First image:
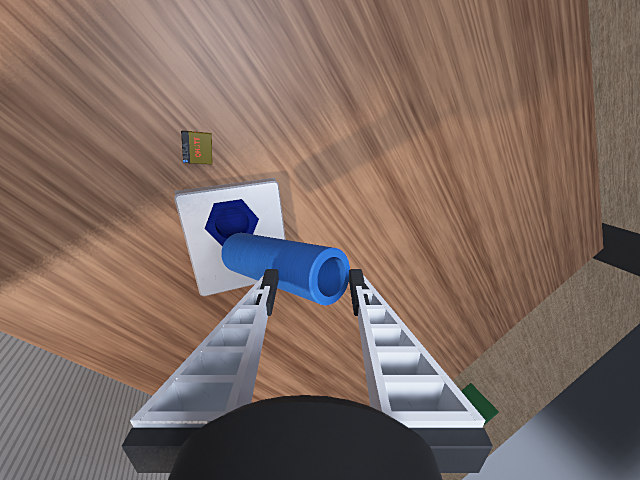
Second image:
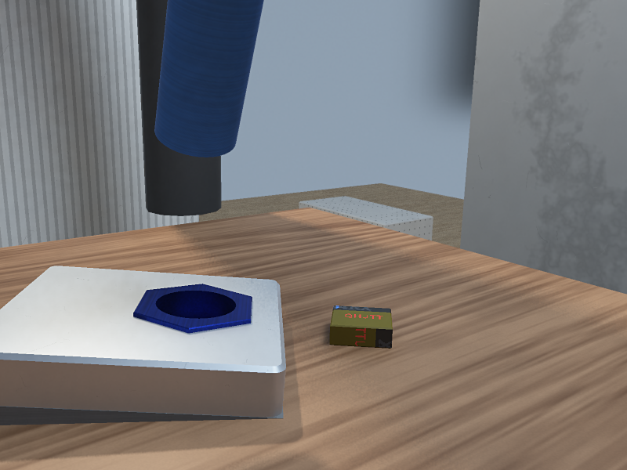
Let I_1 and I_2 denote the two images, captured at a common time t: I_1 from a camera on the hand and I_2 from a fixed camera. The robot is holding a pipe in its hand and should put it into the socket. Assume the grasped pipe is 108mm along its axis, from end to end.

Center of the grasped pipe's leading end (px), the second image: (196, 135)
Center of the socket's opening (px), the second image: (196, 303)
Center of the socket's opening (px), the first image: (232, 223)
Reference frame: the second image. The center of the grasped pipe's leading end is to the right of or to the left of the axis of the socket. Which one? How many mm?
Left, 4 mm
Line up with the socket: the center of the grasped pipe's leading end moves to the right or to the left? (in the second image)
Right
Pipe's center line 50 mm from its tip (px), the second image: (213, 16)
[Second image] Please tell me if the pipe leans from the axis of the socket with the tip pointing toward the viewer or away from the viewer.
Away
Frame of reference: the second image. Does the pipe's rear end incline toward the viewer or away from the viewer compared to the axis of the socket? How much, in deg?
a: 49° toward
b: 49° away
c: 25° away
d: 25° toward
d
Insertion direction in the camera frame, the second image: [-0.09, 0.97, 0.23]
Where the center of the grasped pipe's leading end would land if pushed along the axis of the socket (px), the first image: (233, 227)
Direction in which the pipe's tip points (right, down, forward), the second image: [-0.24, 0.77, 0.59]
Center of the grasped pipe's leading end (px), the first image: (240, 252)
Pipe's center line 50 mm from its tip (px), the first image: (274, 261)
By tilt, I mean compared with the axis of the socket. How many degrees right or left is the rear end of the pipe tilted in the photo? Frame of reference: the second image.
5° right.
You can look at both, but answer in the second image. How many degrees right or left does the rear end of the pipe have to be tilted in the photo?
5° left.
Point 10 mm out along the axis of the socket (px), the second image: (197, 282)
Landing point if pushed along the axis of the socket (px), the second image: (188, 303)
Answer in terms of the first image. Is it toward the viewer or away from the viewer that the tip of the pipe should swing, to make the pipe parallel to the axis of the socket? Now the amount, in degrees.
Toward, 6°
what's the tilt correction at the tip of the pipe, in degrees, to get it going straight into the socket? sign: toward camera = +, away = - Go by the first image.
+6°
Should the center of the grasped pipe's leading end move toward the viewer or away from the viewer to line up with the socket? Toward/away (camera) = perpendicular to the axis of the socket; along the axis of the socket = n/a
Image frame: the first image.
Toward
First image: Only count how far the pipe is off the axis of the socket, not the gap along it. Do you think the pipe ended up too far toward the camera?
No
